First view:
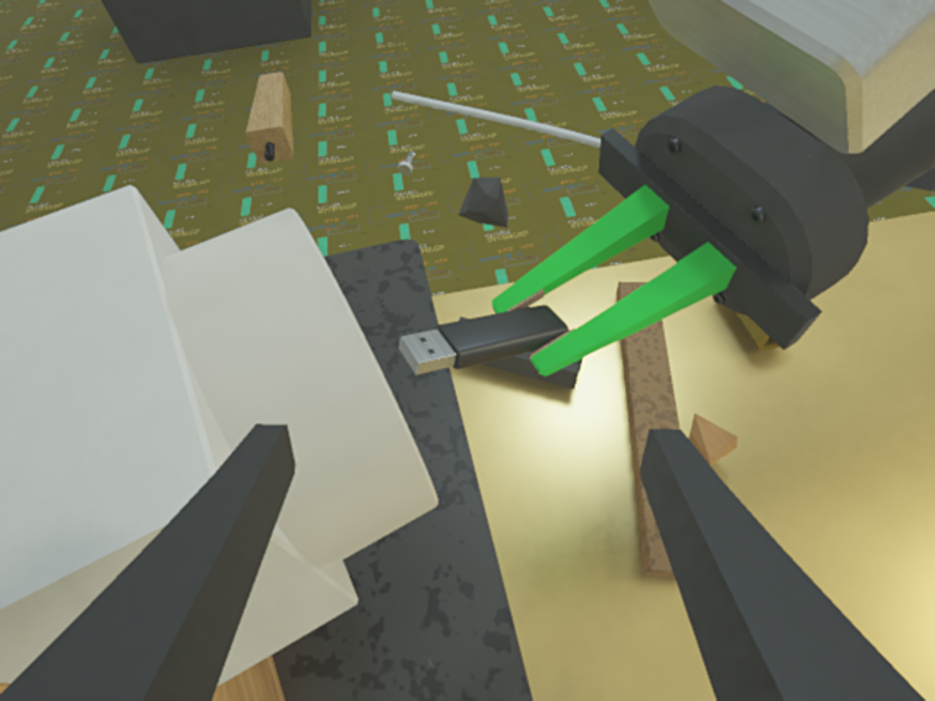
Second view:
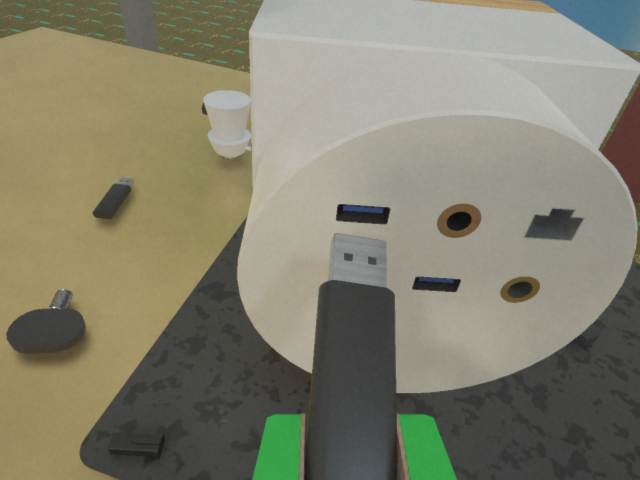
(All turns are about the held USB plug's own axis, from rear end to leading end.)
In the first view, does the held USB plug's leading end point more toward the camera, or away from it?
Toward
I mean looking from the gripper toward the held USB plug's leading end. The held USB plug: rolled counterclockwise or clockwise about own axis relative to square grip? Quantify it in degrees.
11° clockwise
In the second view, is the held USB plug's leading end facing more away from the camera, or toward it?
Away
